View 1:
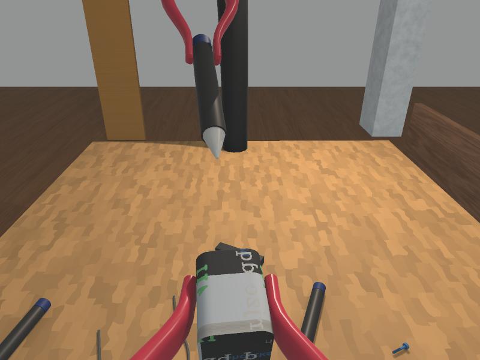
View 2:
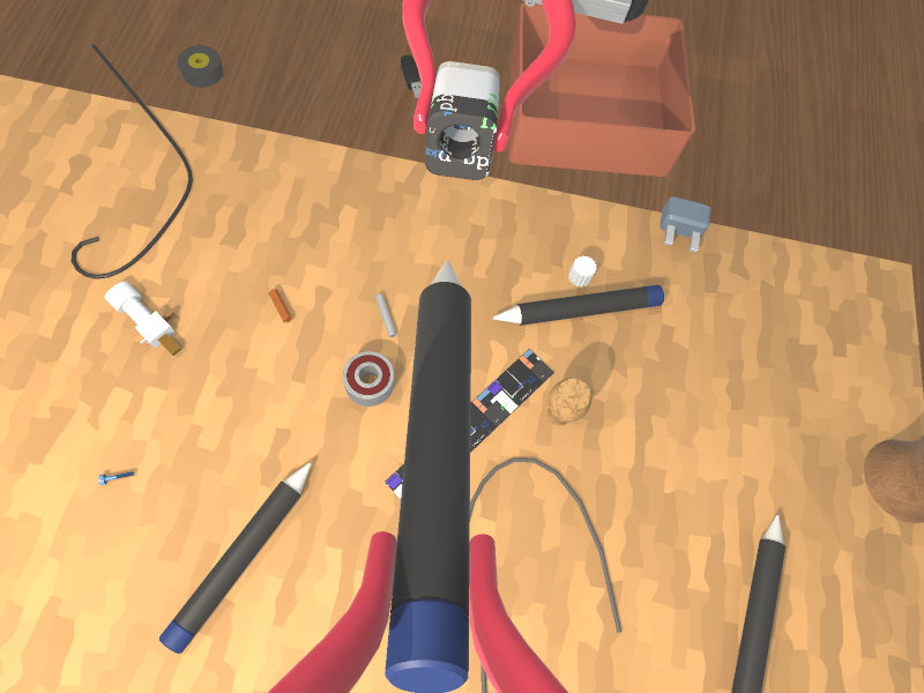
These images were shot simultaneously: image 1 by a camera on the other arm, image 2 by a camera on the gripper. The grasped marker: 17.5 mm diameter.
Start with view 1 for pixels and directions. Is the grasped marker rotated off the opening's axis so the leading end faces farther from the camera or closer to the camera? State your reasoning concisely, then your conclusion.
Leading end at (217, 158)
50 mm back along its center line: (210, 107)
If it were straight, that would be at (213, 117)
The difference has a component of 9.9 px closer to the camera
At about 1.22 px/mm, that's 9.9 / 1.22 = 8.1 mm
Its rear end leans asin(8.1 / 50) = 9° that way, so its leading end points farther from the camera
Final answer: farther

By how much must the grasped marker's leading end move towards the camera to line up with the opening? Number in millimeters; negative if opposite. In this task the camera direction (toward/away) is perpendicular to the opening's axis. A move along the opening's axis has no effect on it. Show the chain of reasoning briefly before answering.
View 1: leading end at (217, 158), opening at (228, 266)
View 2: leading end at (447, 263), opening at (459, 144)
Let g be the gap along the axis, d the offset away from view 1's camera, and s the offset to the right in view 1
s ≈ -0.3 mm
In view 1 it looks 66.4 mm out along the axis: 0.82 g - 0.57 d = 66.4
In view 2 it looks 40.9 mm out along the axis: 0.6 g + 0.8 d - 0.05 s = 40.9
Solving: g = 76.6 mm, d = -6.3 mm
Final answer: -6.3

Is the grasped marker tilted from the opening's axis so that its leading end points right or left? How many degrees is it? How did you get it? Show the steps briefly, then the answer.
Leading end at (217, 158)
50 mm back along its center line: (210, 107)
If it were straight, that would be at (213, 117)
The difference has a component of 2.2 px left
At about 1.38 px/mm, that's 2.2 / 1.38 = 1.6 mm
Its rear end leans asin(1.6 / 50) = 2° that way, so its leading end points right
Final answer: 2° right
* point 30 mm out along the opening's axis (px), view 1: (223, 220)
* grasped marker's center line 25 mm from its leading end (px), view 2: (444, 309)
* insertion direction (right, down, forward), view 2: [0.07, -0.80, 0.59]
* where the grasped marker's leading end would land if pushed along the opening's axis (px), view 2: (463, 131)
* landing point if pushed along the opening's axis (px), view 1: (226, 258)

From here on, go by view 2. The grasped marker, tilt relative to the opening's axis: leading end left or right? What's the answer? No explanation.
left

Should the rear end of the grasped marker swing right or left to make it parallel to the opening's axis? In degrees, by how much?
2° left

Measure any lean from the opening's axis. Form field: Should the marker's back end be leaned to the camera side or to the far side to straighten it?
The back end should be leaned 9° to the far side.

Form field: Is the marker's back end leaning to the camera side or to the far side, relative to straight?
The back end leans 9° to the camera side.
